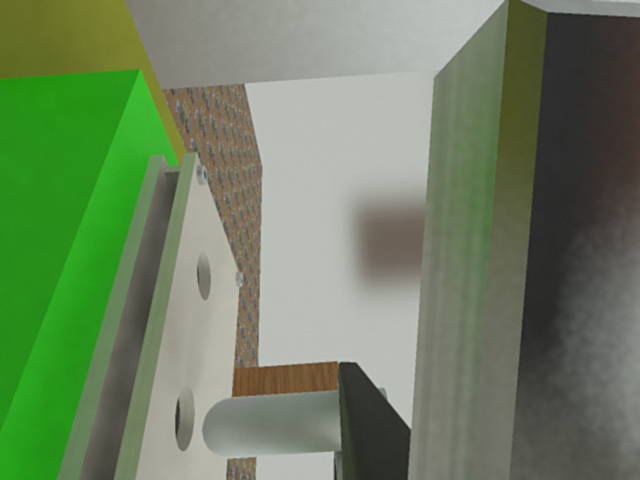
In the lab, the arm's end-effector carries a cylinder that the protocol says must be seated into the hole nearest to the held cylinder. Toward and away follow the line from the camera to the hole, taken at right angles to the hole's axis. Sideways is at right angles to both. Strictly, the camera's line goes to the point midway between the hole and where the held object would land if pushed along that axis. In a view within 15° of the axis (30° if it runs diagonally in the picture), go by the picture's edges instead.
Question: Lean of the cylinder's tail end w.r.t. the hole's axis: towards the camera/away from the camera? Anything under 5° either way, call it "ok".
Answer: ok
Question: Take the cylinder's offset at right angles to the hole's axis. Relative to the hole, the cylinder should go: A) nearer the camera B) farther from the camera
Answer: B
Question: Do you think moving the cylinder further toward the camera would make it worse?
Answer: Yes
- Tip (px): (203, 428)
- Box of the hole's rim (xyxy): [174, 385, 194, 451]
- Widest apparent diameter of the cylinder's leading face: 12 px
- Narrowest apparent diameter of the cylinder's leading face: 3 px
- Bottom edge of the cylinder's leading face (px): (203, 434)
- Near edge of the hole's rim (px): (174, 417)
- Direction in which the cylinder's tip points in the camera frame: [-1.00, 0.06, 0.00]
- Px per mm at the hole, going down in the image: 4.1
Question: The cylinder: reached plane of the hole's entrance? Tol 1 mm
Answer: No
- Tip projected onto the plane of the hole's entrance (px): (181, 430)
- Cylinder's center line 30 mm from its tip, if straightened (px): (320, 420)
